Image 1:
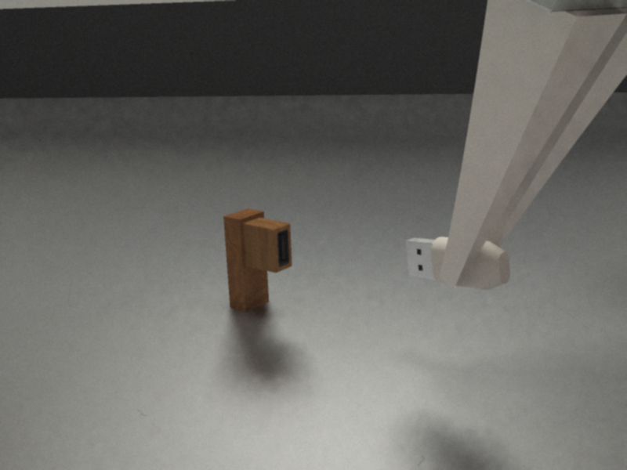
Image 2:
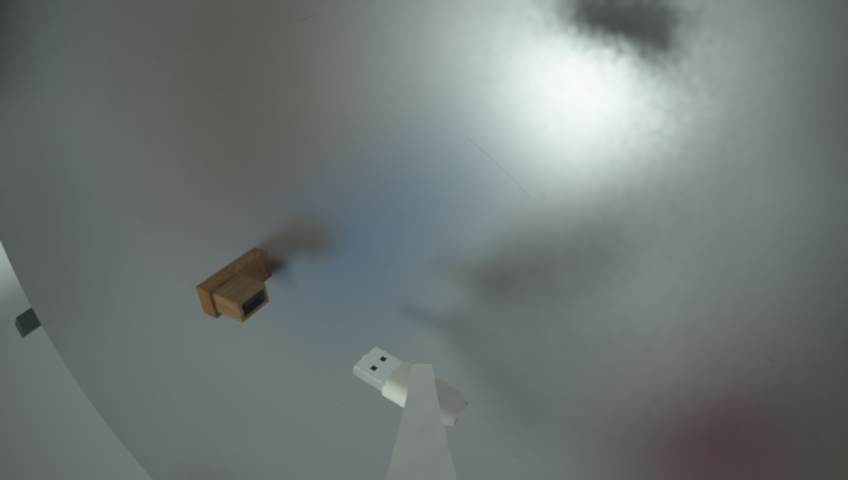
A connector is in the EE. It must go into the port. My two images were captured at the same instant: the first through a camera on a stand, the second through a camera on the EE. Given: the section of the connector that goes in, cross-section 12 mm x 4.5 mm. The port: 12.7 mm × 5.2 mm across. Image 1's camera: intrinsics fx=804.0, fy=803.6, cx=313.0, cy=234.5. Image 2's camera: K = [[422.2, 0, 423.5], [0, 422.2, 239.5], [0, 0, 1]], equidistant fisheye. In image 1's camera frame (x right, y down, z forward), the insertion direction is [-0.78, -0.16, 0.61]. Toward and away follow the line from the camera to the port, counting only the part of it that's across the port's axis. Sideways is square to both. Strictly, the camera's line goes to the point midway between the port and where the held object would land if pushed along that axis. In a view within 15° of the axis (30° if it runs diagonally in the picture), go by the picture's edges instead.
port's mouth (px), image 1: [283, 248]
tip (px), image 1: [411, 256]
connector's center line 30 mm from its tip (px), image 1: [485, 265]
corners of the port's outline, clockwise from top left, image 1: [277, 233], [287, 230], [288, 262], [279, 266]
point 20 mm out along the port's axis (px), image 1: [324, 257]
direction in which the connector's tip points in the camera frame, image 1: [-0.66, -0.07, 0.75]
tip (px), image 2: [364, 359]
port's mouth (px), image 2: [254, 302]
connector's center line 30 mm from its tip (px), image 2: [441, 404]
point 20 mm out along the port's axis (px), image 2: [290, 316]
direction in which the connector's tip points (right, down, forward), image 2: [-0.85, -0.37, 0.38]
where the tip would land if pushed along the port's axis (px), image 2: [242, 313]
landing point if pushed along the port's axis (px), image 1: [281, 230]
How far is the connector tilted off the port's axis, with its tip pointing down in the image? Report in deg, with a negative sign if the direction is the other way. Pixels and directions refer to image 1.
3.3
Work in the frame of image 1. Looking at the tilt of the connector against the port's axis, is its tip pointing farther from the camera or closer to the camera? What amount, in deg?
farther, 10.9 deg
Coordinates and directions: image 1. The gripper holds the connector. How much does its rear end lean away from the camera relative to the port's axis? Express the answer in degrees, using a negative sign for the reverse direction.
-10.9
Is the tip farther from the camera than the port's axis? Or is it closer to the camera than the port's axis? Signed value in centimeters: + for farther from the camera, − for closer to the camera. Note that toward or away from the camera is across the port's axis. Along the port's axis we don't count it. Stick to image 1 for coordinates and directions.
-0.34
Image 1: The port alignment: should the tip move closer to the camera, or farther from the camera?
farther
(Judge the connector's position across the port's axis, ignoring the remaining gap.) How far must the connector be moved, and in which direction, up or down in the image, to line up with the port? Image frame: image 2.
5.8 mm up
